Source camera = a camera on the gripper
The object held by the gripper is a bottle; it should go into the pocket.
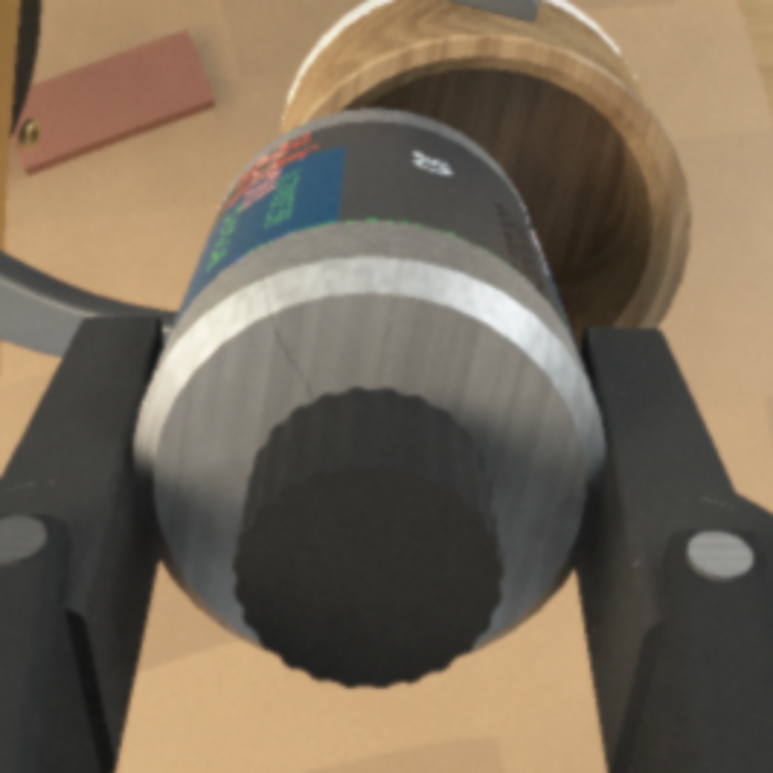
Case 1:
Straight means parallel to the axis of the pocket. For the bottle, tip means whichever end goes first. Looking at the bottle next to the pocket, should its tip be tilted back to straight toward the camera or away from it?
Its tip should be tilted back toward the camera.

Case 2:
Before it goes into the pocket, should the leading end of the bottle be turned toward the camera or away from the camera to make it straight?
toward

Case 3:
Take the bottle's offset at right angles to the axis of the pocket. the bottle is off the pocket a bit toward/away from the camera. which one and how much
away, 0.7 mm

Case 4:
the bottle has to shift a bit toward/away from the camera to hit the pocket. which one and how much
toward, 0.7 mm

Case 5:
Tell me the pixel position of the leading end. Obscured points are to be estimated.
(372, 263)

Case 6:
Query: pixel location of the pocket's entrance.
(479, 243)

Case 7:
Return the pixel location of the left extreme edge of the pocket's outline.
(301, 254)

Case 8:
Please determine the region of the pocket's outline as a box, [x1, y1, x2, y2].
[300, 74, 654, 394]

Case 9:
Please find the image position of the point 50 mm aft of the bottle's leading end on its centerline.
(369, 470)

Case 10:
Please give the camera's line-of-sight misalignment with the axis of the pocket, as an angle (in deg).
26°

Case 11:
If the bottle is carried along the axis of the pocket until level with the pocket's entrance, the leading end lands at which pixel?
(372, 255)
